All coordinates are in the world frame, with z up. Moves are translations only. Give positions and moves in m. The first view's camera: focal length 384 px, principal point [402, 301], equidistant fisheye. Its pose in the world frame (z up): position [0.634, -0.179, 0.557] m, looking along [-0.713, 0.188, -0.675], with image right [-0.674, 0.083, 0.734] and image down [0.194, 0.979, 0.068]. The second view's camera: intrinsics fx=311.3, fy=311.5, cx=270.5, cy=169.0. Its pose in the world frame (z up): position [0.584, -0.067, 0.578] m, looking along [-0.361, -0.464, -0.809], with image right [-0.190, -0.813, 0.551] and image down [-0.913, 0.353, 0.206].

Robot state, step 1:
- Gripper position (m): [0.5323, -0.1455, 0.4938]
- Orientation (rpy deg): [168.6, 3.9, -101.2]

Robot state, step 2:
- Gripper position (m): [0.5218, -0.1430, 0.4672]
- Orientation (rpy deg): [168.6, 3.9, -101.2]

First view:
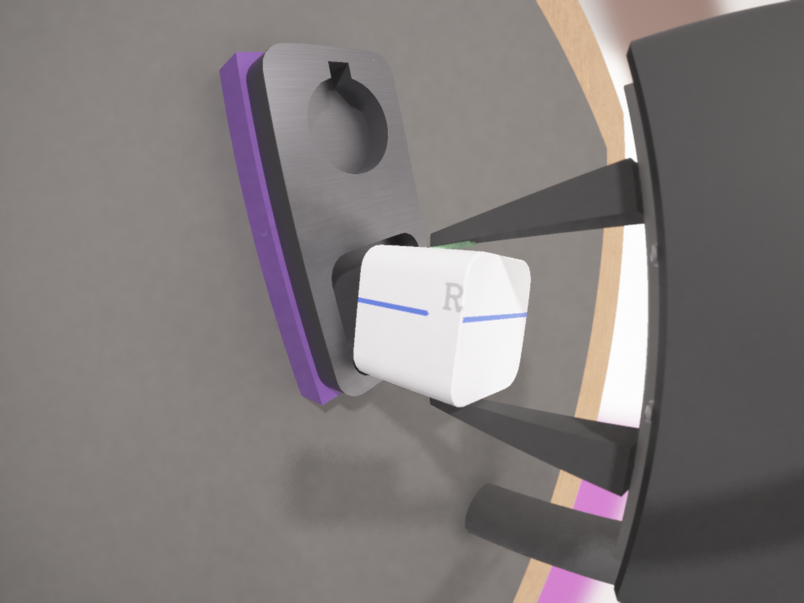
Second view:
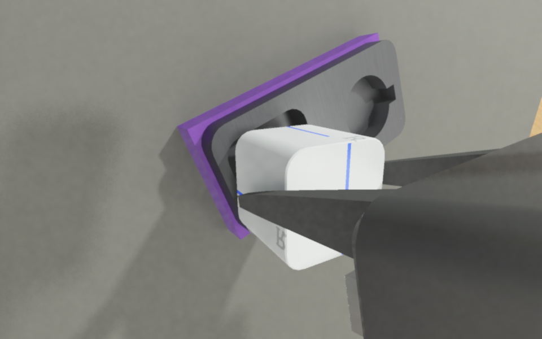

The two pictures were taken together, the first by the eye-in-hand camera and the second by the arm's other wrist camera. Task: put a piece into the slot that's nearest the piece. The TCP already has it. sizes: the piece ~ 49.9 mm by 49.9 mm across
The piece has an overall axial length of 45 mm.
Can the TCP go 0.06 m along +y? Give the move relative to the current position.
[0.0000, 0.0600, 0.0000]
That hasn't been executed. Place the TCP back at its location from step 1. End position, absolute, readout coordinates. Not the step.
[0.5323, -0.1455, 0.4938]
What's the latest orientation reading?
[168.6, 3.9, -101.2]
